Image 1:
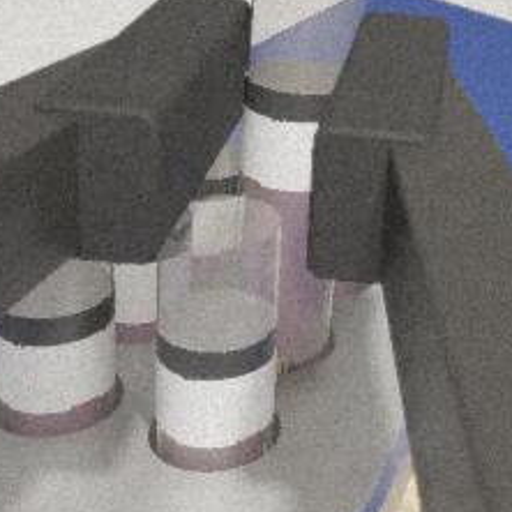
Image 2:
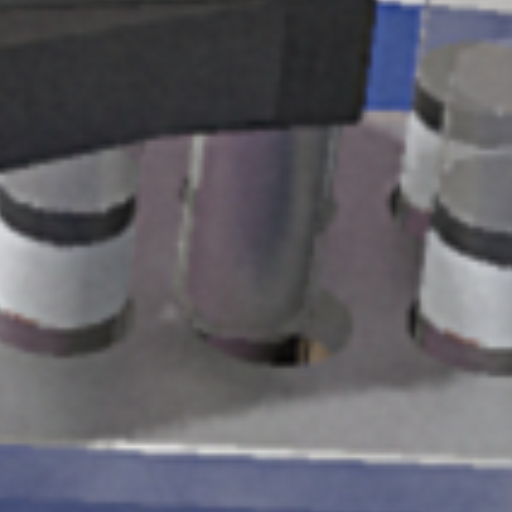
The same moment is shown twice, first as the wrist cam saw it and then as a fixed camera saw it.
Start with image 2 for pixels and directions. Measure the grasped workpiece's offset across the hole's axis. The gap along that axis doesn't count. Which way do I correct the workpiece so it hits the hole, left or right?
right

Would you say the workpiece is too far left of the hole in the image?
Yes
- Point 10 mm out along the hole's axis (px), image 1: x=283, y=274
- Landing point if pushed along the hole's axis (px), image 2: x=241, y=322
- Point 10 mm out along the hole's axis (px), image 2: x=282, y=226

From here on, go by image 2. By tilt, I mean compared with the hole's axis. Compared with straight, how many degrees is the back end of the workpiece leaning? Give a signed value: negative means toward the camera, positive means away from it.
-1.8°

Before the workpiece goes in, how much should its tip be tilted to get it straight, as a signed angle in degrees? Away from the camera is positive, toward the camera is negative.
-1.8°
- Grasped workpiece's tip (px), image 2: x=243, y=305
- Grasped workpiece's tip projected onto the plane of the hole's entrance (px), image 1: x=276, y=352
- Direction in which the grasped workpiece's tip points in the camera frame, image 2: [-0.10, 0.84, 0.53]
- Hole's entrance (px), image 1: x=280, y=340
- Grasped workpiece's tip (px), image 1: x=277, y=341

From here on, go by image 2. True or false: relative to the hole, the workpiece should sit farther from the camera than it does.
True

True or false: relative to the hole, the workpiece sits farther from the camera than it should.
False
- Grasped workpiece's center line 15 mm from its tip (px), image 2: x=262, y=169
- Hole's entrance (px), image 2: x=272, y=319
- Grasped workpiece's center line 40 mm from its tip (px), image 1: x=304, y=48

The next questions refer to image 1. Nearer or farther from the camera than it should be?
nearer

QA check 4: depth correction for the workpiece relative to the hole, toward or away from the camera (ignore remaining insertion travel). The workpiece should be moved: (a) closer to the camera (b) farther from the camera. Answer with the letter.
b
